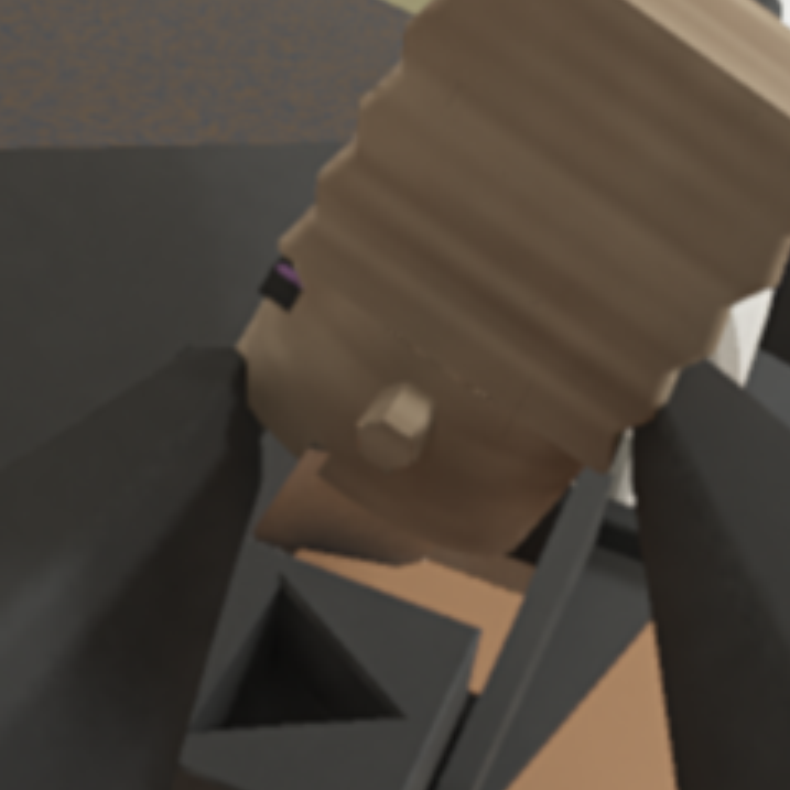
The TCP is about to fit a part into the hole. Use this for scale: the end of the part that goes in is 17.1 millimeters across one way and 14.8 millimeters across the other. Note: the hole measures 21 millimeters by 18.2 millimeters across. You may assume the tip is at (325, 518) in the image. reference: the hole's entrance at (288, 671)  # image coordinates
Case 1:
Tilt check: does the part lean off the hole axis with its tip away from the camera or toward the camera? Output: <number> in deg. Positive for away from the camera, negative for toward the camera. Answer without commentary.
3

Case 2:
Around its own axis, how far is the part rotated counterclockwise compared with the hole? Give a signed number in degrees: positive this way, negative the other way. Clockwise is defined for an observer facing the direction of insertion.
-1
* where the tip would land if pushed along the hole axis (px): (308, 656)
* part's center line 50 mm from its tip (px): (595, 146)

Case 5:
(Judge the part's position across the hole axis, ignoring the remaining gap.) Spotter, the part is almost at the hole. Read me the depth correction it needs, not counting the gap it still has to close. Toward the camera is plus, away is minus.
+2.1 mm

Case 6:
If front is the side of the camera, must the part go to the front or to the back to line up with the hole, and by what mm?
To the front, 2.1 mm.

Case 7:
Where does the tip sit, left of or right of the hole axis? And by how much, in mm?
right, 1.9 mm

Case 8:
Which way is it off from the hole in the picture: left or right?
Right

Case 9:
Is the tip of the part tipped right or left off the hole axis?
left

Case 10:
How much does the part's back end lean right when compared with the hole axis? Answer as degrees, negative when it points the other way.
20
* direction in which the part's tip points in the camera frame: [-0.48, 0.65, 0.58]
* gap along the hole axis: 21.2 mm
